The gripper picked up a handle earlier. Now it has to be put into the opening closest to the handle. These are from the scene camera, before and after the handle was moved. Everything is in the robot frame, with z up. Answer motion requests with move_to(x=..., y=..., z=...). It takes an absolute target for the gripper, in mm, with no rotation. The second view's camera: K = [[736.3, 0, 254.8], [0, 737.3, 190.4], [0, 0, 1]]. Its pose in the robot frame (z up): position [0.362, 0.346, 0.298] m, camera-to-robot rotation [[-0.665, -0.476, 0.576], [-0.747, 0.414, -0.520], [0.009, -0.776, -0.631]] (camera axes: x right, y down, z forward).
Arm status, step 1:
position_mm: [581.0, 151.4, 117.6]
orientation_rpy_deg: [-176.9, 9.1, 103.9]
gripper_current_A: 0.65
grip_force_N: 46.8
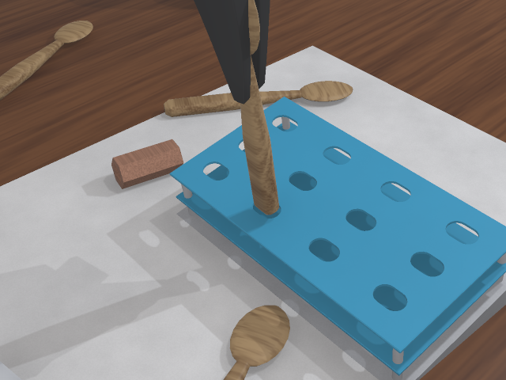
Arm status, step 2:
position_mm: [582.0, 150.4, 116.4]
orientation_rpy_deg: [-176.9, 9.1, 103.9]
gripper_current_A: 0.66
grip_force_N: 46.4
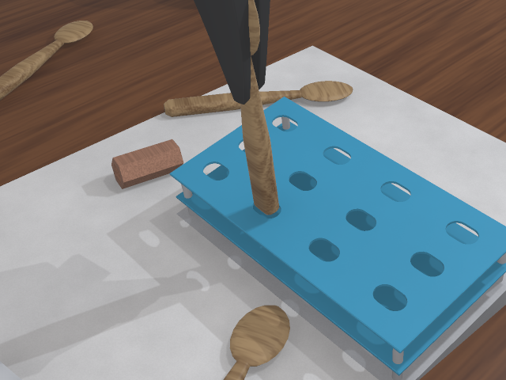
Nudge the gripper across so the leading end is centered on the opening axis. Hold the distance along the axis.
move_to(x=583.5, y=149.5, z=116.6)

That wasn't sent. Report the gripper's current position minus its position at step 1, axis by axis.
[1.0, -1.0, -1.2]

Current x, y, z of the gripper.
[582.0, 150.4, 116.4]
